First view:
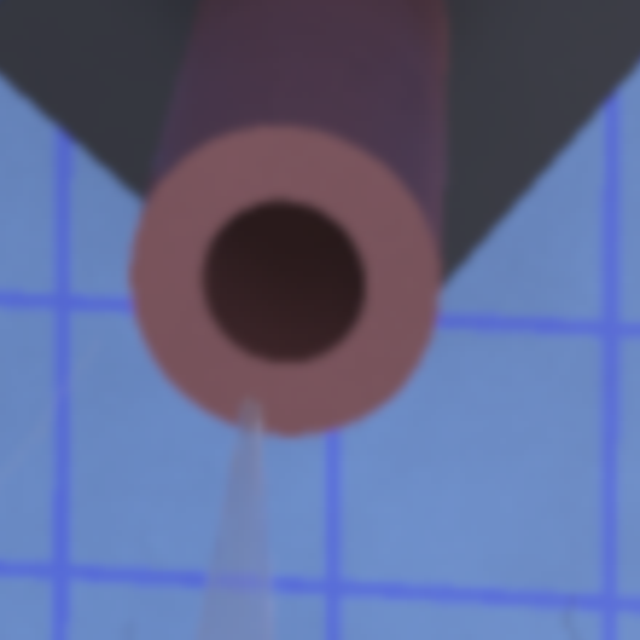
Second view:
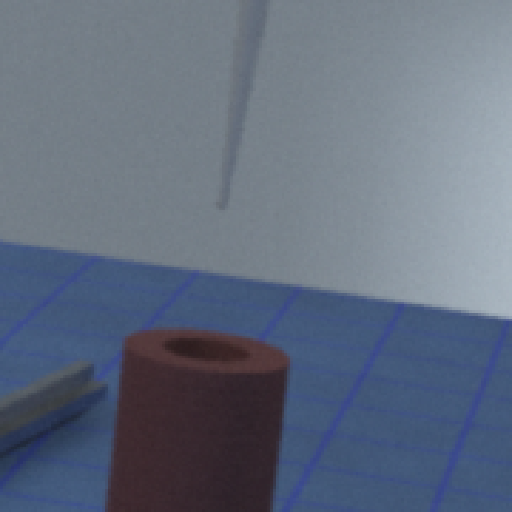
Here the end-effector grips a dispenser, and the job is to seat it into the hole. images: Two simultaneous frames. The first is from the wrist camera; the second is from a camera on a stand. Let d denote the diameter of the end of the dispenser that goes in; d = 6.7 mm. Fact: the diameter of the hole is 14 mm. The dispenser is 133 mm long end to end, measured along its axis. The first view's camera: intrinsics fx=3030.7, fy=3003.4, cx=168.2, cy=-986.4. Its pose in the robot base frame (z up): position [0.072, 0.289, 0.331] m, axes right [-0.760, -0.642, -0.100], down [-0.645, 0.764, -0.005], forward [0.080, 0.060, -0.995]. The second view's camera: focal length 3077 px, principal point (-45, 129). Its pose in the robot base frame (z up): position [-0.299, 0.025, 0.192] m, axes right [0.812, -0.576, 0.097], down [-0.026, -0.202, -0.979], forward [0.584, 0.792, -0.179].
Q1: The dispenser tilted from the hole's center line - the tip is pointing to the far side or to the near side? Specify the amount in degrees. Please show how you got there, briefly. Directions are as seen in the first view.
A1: If it were straight, the dispenser would be seen about 25° from end-on
It's seen about 22° from end-on
Its tail end leans 25 - 22 = 3° to the near side, so its tip points to the far side
Final answer: 3° to the far side

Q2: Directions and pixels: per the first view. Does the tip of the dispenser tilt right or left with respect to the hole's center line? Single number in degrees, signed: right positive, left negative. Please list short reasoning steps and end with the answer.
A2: Tip at (250, 408)
30 mm back along its center line: (238, 590)
If it were straight, that would be at (218, 610)
The difference has a component of 17.1 px right
At about 14.98 px/mm, that's 17.1 / 14.98 = 1.1 mm
Its tail end leans asin(1.1 / 30) = 2° that way, so its tip points left
Final answer: -2

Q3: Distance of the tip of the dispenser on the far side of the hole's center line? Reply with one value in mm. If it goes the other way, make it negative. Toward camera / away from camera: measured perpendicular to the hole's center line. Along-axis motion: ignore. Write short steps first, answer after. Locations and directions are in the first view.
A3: The first view: tip at (250, 408), hole at (283, 281)
The second view: tip at (221, 208), hole at (207, 350)
Let g be the gap along the axis, d the offset away from the first view's camera, and s the offset to the right in the first view
s ≈ -1.0 mm
In the first view it looks 9.4 mm out along the axis: 0.39 g + 0.92 d = 9.4
In the second view it looks 22.4 mm out along the axis: 0.97 g + 0.07 d - 0.23 s = 22.4
Solving: g = 22.8 mm, d = 0.5 mm
Final answer: +0.5
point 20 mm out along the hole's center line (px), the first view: (267, 387)
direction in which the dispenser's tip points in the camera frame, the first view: [0.05, 0.05, 1.00]
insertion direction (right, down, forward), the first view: [0.10, 0.01, 0.99]
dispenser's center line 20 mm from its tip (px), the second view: (241, 85)
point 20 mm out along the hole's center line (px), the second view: (221, 226)
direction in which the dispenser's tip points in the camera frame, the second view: [-0.13, 0.96, 0.23]
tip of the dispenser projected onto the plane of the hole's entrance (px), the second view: (205, 348)
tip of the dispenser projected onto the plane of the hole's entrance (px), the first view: (270, 286)

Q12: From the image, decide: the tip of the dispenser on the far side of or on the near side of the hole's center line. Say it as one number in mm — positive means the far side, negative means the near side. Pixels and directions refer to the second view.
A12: +1.2

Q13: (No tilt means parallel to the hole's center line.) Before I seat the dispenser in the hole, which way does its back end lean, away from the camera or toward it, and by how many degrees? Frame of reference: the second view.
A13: Toward the camera, by 3 degrees.

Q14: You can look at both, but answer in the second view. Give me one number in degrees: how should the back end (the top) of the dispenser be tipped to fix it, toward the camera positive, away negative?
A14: -3°
